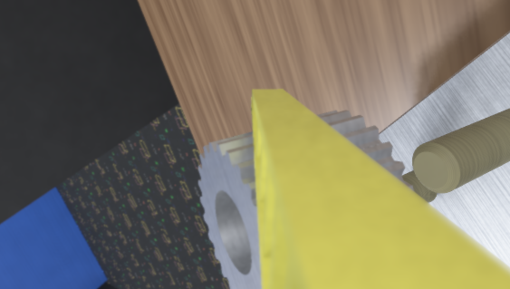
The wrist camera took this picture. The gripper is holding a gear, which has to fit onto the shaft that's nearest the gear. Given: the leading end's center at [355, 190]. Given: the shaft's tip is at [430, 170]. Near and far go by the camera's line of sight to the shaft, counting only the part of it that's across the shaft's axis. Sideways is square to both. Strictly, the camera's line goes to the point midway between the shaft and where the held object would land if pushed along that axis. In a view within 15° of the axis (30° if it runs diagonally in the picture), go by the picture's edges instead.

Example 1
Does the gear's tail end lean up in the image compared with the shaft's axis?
Yes
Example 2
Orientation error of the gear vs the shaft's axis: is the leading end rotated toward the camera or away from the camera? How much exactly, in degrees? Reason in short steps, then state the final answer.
Leading end at [355, 190]
20 mm back along its center line: [248, 226]
If it were straight, that would be at [259, 232]
The difference has a component of 9.3 px away from the camera
At about 3.23 px/mm, that's 9.3 / 3.23 = 2.9 mm
Its tail end leans asin(2.9 / 20) = 8° that way, so its leading end points toward the camera
=> Toward, 8 deg
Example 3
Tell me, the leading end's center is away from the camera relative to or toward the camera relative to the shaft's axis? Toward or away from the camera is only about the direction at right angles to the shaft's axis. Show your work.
Leading end at [355, 190], shaft at [430, 170]
Gap along the axis ≈ 20.9 mm
Pushed straight on, it lands at [433, 156]
Its miss has a component of 9.8 px toward the camera
Scale that way ≈ 4.3 px/mm
Offset = 9.8 / 4.3 = 2.3 mm
=> Toward
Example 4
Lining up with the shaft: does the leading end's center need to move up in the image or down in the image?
Down
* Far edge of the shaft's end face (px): [416, 176]
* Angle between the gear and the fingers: 67 deg
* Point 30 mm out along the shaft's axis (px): [312, 223]
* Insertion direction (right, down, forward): [0.84, -0.23, 0.49]
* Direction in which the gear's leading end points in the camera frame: [0.92, -0.22, 0.34]
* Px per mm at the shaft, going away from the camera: 4.2
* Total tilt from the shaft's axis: 9 deg
